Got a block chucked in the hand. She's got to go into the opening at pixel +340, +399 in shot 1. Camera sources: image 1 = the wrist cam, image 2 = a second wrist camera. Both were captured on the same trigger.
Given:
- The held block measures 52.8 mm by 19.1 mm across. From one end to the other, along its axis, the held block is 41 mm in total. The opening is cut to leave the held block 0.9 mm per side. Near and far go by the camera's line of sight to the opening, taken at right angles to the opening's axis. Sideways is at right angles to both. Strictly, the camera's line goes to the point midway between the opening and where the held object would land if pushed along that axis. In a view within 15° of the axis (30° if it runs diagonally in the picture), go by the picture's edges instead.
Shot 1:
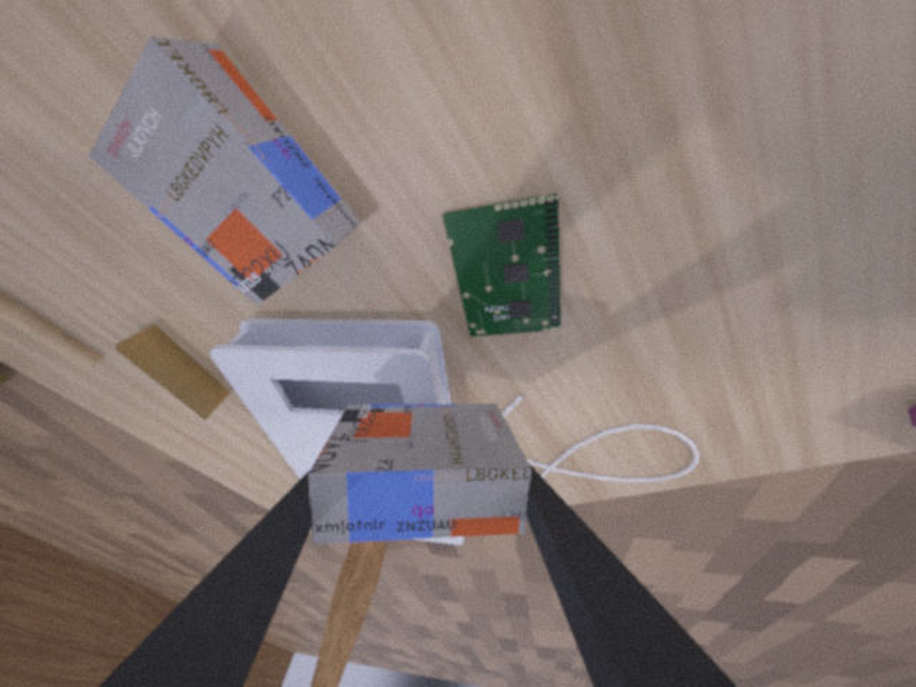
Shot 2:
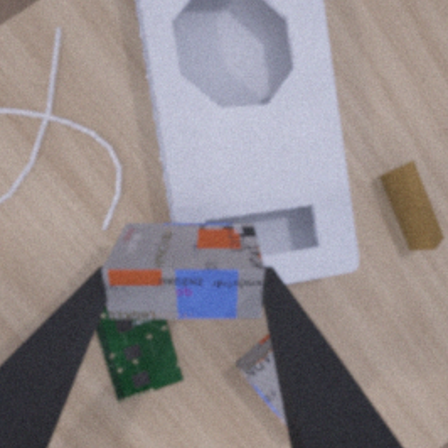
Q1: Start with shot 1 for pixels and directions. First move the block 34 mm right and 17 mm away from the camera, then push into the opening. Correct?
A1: Not yet. That move goes the wrong way. Tilt the block's tail end 30° away from the camera, pivoting on its leading end. Turn it 6° counterclockwise, as seen from its tail end. Move the block 34 mm left and 17 mm away from the camera. Then guide it straight in.

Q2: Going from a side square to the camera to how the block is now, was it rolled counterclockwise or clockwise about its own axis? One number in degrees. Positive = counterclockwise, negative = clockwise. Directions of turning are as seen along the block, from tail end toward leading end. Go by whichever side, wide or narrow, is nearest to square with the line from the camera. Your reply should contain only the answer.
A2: 0
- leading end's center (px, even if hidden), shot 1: [423, 428]
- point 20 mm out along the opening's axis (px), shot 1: [317, 441]
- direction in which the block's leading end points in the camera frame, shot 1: [-0.10, -0.21, 0.97]
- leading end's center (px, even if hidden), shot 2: [190, 243]
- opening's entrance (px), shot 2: [264, 233]
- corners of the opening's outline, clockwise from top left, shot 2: [205, 220], [313, 204], [319, 246], [212, 264]
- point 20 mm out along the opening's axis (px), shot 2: [280, 230]
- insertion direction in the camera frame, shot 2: [-0.21, -0.02, 0.98]
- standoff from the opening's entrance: 11 mm
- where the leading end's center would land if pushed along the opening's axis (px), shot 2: [186, 244]
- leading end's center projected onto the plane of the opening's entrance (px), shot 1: [430, 404]

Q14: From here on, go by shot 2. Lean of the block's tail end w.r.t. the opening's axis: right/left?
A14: left

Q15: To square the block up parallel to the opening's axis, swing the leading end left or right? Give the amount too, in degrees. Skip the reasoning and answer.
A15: left, 11°
